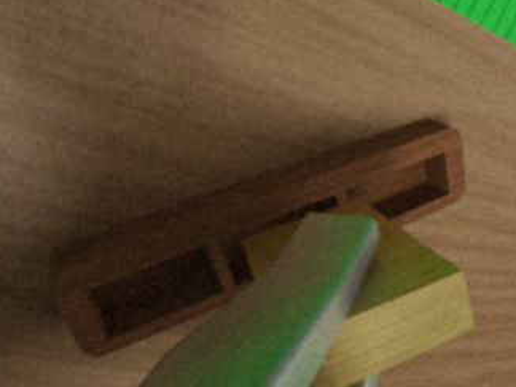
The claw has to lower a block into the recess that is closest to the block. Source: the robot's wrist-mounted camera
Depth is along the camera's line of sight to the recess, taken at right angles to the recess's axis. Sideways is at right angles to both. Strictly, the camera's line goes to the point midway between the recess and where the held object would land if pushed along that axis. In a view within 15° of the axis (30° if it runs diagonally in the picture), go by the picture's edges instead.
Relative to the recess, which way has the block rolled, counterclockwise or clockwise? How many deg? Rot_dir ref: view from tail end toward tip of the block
0°
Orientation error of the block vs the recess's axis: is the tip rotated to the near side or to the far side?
far side
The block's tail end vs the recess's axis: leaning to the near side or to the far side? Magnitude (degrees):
11° to the near side
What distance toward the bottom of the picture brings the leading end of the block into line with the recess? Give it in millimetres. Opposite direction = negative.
+5.2
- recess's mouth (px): (285, 240)
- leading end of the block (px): (308, 242)
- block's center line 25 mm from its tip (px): (330, 268)
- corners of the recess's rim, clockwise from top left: (219, 239), (335, 194), (345, 239), (235, 286)
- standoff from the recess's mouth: 10.9 mm
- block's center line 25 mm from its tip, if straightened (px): (342, 274)
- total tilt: 11°
